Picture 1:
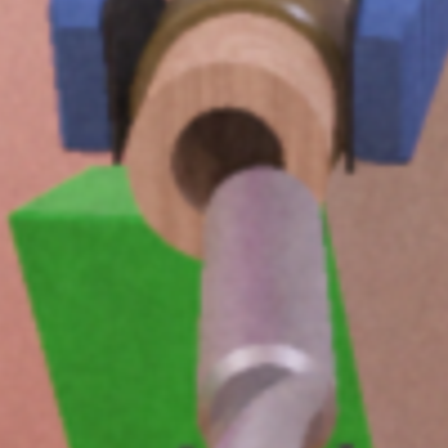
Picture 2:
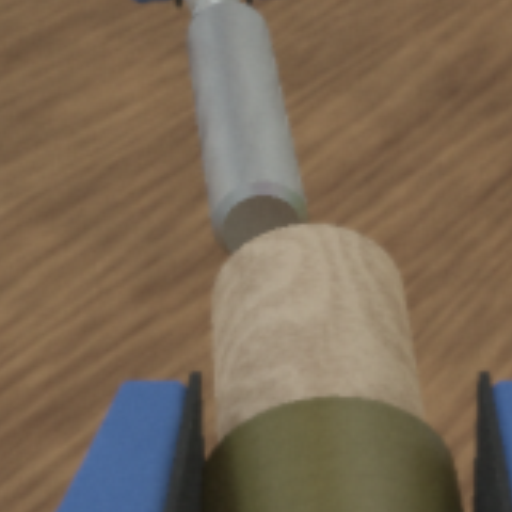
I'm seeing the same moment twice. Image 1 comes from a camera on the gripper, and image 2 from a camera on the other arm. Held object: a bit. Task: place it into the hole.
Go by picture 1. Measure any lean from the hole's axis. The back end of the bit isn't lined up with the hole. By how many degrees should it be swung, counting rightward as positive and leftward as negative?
-3°

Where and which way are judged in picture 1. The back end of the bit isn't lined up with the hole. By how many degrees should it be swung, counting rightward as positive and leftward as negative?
-3°

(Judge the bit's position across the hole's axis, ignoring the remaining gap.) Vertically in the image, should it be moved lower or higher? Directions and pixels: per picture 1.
Higher

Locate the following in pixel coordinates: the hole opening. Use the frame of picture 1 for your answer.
[228, 164]

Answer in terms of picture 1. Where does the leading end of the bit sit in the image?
[263, 221]

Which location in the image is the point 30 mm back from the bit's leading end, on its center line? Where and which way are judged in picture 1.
[266, 397]

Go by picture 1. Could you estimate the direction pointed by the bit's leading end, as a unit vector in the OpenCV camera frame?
[0.00, -0.49, 0.87]

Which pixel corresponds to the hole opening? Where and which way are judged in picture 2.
[307, 301]

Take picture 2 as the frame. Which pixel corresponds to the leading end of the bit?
[261, 229]

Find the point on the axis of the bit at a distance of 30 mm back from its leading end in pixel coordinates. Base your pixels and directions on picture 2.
[229, 49]

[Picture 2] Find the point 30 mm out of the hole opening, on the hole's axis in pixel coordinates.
[284, 77]

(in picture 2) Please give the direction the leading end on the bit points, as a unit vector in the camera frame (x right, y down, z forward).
[0.13, 0.67, -0.73]

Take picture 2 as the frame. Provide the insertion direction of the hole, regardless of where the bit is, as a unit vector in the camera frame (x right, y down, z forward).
[0.08, 0.73, -0.68]

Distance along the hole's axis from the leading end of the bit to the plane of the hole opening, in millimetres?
10.7 mm

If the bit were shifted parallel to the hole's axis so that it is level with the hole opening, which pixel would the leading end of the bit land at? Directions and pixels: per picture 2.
[268, 317]

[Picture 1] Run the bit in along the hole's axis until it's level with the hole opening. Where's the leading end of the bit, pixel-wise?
[269, 183]

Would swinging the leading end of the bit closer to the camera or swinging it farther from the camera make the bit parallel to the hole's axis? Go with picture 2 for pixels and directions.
Farther

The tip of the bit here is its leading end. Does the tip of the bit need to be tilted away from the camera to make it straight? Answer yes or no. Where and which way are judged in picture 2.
yes
